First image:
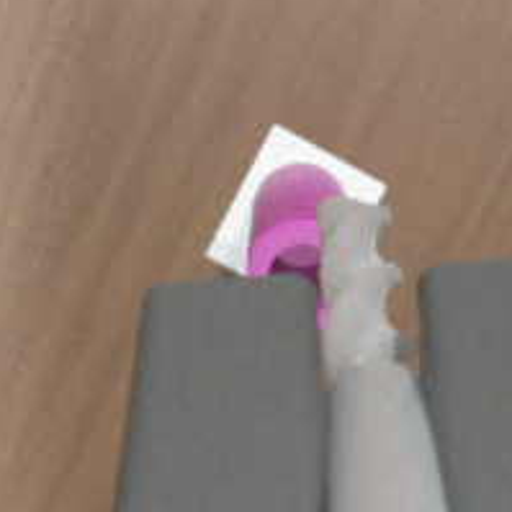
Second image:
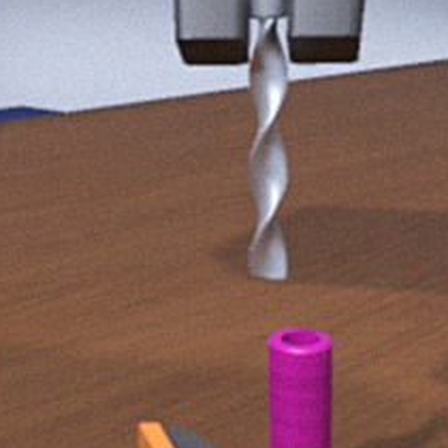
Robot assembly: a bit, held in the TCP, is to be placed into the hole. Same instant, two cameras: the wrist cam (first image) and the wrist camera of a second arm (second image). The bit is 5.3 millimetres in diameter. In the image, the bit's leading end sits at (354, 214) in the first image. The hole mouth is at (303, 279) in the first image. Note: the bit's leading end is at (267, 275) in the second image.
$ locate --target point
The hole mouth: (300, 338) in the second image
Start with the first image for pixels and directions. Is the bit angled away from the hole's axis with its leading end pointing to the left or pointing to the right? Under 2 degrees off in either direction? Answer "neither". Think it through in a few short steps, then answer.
Leading end at (354, 214)
30 mm back along its center line: (370, 362)
If it were straight, that would be at (372, 324)
The difference has a component of 1.7 px to the left
At about 17.93 px/mm, that's 1.7 / 17.93 = 0.1 mm
Its rear end leans asin(0.1 / 30) = 0° that way
So: neither

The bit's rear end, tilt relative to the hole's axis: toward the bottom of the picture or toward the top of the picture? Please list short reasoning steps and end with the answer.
Leading end at (354, 214)
30 mm back along its center line: (370, 362)
If it were straight, that would be at (372, 324)
The difference has a component of 38.4 px toward the bottom of the picture
At about 17.45 px/mm, that's 38.4 / 17.45 = 2.2 mm
Its rear end leans asin(2.2 / 30) = 4° that way, so its leading end points toward the top of the picture
So: Down

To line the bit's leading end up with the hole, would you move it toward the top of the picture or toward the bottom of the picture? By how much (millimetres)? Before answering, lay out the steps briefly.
Leading end at (354, 214), hole at (303, 279)
Gap along the axis ≈ 12.3 mm
Pushed straight in, it lands at (348, 182)
Its miss has a component of 96.0 px toward the top of the picture
Scale that way ≈ 12.78 px/mm
Offset = 96.0 / 12.78 = 7.5 mm
So: Down, 7.5 mm

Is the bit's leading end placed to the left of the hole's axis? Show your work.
Leading end at (354, 214), hole at (303, 279)
Gap along the axis ≈ 12.3 mm
Pushed straight in, it lands at (348, 182)
Its miss has a component of 47.4 px to the right
Scale that way ≈ 12.82 px/mm
Offset = 47.4 / 12.82 = 3.7 mm
So: No
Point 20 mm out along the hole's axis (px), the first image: (305, 347)
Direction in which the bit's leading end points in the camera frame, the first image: [-0.05, -0.46, 0.89]
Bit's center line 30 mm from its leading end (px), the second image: (268, 63)
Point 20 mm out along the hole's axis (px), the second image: (299, 209)
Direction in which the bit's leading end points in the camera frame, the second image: [0.05, 0.98, 0.20]
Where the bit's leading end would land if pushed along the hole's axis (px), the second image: (268, 356)
